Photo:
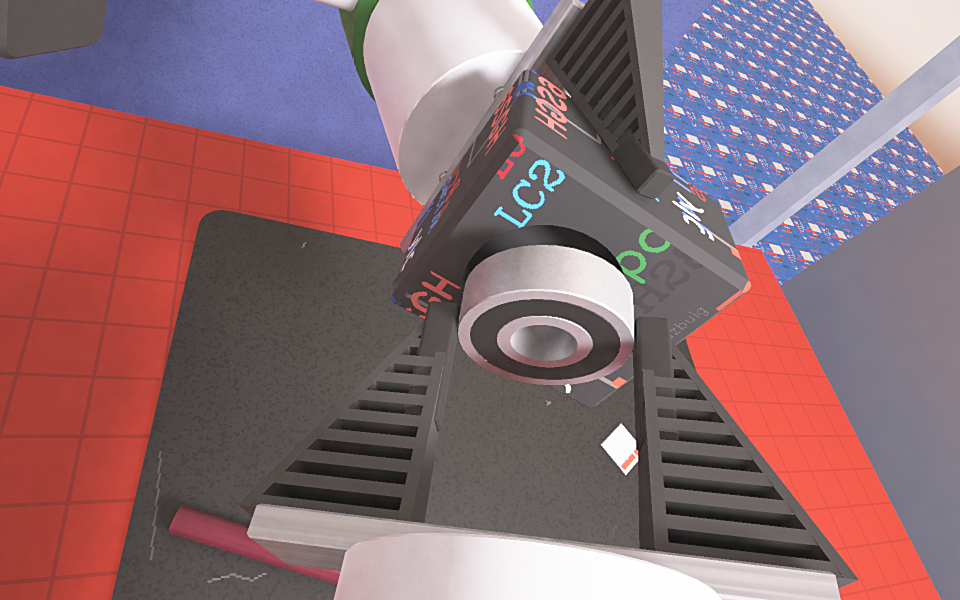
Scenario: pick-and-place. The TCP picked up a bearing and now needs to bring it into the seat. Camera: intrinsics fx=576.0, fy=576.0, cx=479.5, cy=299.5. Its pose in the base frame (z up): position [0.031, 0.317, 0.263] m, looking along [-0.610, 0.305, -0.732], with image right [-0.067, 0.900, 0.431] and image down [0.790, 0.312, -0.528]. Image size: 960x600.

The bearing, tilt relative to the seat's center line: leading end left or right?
right

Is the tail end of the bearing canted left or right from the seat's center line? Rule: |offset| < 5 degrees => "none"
none

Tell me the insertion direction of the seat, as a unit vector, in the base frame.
[-0.98, 0.13, -0.17]

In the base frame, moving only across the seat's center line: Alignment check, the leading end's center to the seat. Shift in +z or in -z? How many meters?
-z, 0.0027 m

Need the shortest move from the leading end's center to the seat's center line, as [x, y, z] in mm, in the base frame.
[0.5, 0.2, -2.7]

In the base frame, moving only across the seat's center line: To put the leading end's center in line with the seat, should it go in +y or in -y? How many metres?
+y, 0.0002 m

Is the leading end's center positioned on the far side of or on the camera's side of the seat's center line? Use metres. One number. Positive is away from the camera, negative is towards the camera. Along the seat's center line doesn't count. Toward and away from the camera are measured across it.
-0.0025

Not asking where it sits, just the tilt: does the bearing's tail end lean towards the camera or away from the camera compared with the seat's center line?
away

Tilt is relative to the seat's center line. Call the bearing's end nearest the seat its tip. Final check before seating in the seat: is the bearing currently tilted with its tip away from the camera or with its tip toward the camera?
It is tilted with its tip 14° toward the camera.

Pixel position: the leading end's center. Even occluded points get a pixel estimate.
(546, 300)

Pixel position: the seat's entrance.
(542, 293)

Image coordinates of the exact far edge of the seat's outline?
(540, 351)

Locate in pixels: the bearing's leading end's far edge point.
(545, 345)

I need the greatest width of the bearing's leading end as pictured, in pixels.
169 px

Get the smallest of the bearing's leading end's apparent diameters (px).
100 px

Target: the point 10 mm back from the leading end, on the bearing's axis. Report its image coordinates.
(544, 334)

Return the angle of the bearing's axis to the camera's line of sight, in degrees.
54 degrees

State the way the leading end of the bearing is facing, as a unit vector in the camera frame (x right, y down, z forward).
[0.13, -0.80, 0.58]

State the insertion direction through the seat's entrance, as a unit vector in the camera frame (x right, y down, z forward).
[0.11, -0.64, 0.76]

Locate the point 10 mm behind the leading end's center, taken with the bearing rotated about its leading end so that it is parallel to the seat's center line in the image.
(545, 327)

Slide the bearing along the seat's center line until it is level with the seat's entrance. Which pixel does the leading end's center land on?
(547, 286)

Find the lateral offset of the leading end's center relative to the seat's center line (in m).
0.0028 m
